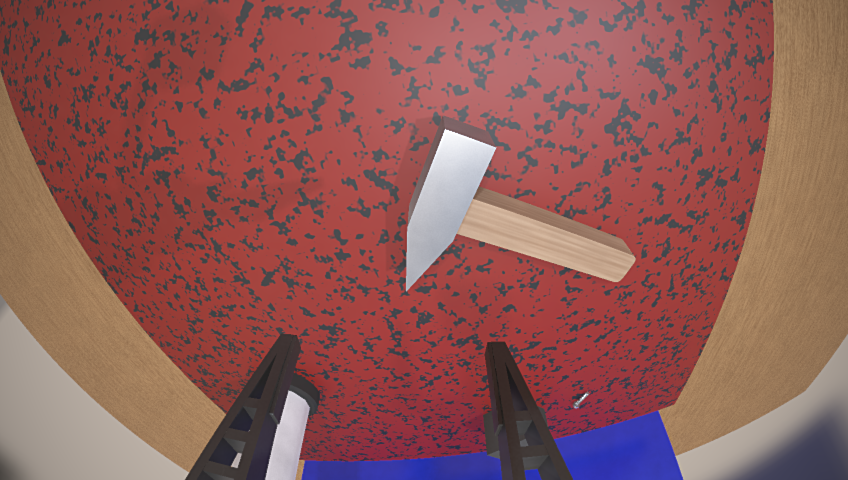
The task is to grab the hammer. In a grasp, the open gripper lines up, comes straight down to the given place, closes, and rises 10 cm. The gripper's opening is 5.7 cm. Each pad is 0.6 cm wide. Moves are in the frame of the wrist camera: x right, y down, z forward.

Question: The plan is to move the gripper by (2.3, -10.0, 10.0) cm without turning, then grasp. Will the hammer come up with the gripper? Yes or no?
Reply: No

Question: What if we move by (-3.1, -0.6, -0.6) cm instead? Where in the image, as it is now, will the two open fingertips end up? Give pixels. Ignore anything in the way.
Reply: (203, 318) and (378, 333)

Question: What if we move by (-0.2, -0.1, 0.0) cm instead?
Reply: (294, 337) and (480, 344)
